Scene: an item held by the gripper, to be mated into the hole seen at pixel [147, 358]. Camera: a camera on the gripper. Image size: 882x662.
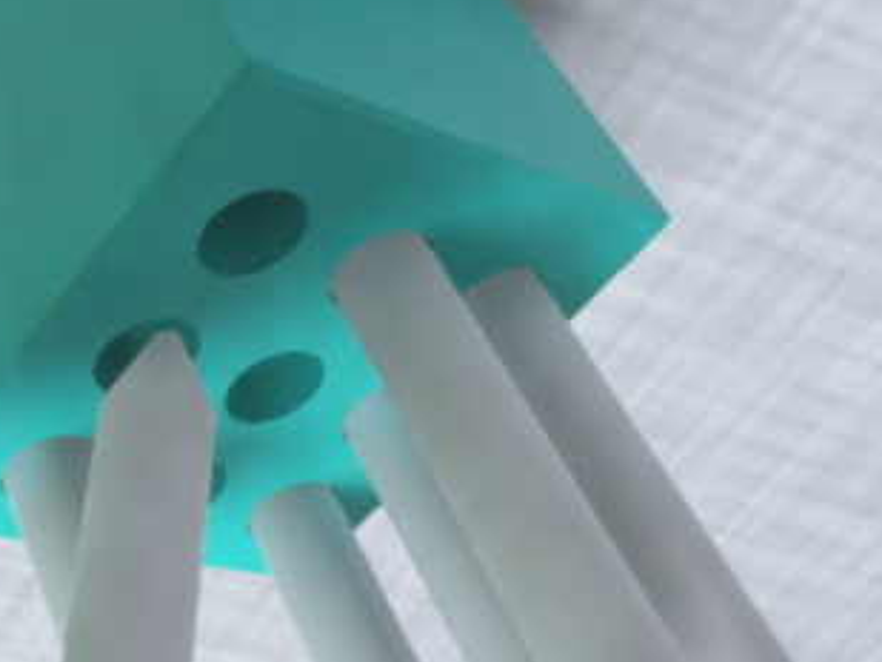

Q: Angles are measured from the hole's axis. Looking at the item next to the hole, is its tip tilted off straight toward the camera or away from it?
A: Its tip is tilted off away from the camera.
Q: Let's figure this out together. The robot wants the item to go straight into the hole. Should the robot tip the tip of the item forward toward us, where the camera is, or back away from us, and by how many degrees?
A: Forward toward us, 10 degrees.
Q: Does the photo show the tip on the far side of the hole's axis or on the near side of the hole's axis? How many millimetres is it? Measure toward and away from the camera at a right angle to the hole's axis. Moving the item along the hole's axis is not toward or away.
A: 6 mm to the near side
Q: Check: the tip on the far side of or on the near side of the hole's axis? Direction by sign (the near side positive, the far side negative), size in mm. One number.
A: 6
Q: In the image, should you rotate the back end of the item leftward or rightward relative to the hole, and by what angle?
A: Rightward, 23°
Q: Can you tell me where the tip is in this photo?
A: [167, 340]
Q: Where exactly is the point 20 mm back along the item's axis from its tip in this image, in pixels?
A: [145, 512]
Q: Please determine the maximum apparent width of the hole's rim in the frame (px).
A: 114
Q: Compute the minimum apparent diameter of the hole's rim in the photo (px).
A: 68
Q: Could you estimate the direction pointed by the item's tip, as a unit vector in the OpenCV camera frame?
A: [0.13, -0.73, 0.67]
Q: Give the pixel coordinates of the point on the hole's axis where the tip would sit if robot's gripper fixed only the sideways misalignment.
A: [160, 388]
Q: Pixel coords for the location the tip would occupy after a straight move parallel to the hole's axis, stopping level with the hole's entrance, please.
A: [153, 310]
